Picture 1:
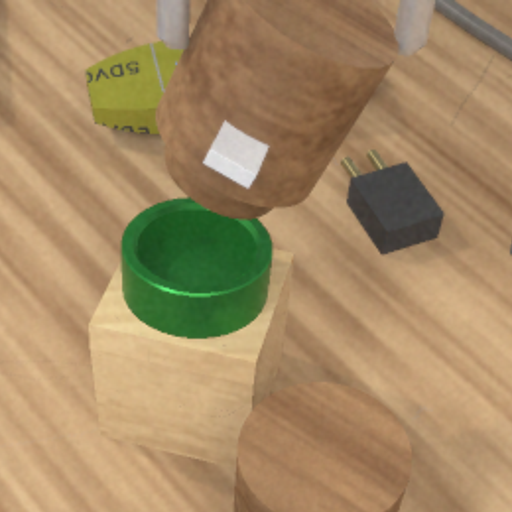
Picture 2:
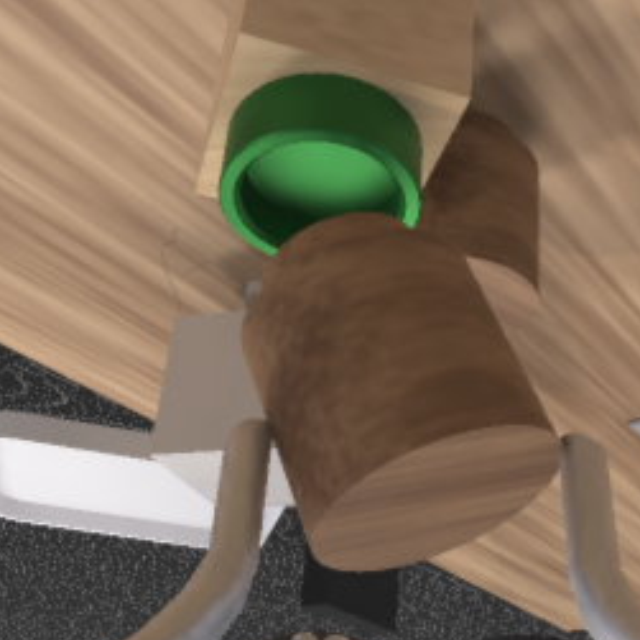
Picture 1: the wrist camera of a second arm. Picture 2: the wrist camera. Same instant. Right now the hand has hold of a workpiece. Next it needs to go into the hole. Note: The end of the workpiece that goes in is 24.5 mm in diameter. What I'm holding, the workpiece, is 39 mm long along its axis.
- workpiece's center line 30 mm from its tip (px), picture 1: (290, 48)
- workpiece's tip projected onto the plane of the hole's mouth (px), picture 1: (215, 235)
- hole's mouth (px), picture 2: (319, 204)
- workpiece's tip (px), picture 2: (339, 269)
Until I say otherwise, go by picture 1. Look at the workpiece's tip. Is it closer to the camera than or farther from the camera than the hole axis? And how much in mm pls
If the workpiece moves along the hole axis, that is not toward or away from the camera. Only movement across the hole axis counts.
farther, 2.7 mm
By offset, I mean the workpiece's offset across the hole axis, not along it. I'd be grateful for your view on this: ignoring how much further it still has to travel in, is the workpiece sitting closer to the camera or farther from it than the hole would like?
farther
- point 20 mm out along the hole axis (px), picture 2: (310, 309)
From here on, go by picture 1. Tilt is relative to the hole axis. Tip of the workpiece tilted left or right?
Left
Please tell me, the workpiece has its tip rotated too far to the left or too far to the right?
Too far to the left.
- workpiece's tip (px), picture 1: (219, 177)
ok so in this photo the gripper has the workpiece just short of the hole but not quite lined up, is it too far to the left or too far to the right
too far to the right
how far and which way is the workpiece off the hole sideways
3.6 mm right
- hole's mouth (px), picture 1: (197, 243)
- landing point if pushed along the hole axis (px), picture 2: (344, 194)
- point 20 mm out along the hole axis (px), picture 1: (201, 160)
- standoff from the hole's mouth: 14.4 mm
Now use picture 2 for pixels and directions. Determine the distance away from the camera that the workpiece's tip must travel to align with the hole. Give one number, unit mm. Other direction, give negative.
2.7
